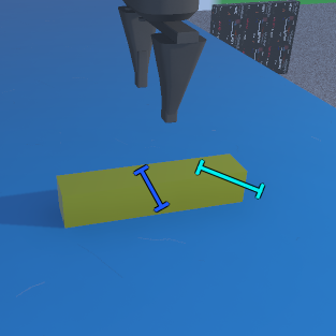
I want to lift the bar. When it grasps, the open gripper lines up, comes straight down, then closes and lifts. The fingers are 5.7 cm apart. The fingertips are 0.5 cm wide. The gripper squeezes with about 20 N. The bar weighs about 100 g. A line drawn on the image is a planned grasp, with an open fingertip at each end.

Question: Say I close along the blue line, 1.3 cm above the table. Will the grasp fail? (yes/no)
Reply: no
